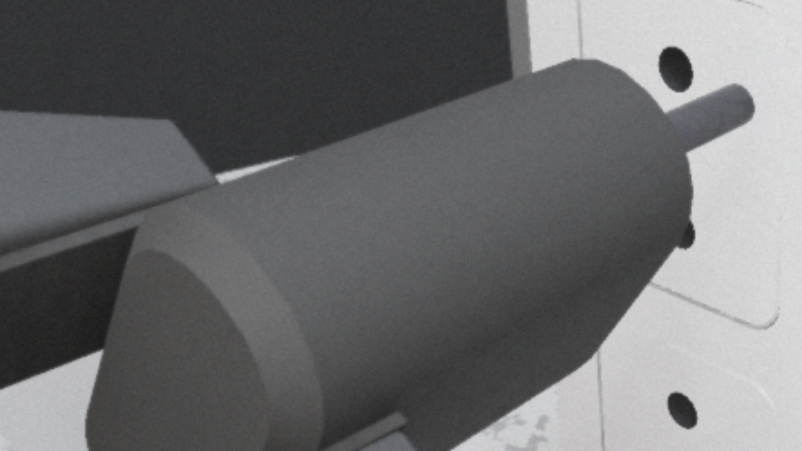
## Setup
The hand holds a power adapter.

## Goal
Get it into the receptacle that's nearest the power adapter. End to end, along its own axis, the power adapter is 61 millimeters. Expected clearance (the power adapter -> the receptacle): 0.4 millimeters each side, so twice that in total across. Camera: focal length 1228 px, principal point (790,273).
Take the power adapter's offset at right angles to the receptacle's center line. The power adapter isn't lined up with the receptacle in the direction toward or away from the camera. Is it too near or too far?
Too near

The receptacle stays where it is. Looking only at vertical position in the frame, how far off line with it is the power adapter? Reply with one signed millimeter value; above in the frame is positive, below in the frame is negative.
-1.8 mm

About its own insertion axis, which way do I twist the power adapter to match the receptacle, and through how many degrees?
Counterclockwise, through 35 degrees.

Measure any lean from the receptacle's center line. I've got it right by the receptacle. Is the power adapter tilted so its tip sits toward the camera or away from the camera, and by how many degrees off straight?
Tip away from the camera, 4°

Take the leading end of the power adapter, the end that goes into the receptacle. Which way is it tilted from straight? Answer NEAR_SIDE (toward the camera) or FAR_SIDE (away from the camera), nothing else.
FAR_SIDE

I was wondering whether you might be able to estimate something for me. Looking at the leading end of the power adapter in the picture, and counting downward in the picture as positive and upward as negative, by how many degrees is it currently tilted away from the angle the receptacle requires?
-2°

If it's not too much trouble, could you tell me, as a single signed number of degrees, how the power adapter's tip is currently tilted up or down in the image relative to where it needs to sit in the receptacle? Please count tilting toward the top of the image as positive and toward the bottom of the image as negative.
+2°
